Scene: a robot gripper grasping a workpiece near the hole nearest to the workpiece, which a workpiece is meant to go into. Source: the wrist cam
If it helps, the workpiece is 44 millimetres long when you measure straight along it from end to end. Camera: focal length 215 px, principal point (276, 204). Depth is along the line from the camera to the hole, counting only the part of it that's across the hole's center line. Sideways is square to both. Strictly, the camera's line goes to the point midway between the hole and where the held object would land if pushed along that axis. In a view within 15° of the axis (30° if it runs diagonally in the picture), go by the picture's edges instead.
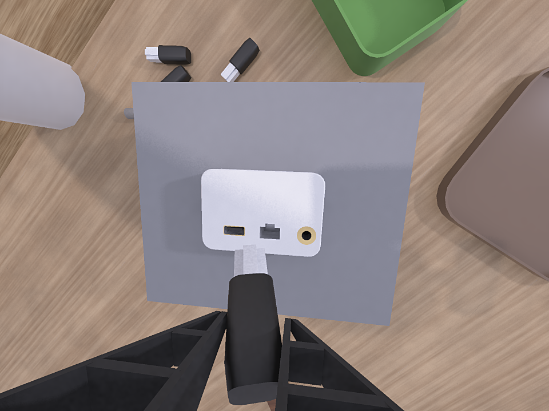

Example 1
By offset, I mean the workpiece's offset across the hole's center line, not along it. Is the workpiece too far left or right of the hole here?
left

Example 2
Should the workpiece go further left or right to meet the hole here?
right

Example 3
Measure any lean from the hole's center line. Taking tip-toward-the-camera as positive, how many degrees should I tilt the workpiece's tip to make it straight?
-16 degrees

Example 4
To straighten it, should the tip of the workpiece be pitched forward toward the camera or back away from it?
The tip should be pitched back away from the camera.

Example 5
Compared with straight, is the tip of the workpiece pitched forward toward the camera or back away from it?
The tip is pitched forward toward the camera.

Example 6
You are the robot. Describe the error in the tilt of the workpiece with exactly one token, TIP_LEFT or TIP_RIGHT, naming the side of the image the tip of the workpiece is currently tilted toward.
TIP_LEFT

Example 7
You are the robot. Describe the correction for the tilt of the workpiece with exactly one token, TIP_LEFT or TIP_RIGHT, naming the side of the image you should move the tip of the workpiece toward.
TIP_RIGHT

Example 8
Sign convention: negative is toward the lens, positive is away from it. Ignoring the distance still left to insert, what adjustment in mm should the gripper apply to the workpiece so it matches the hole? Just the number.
2.7
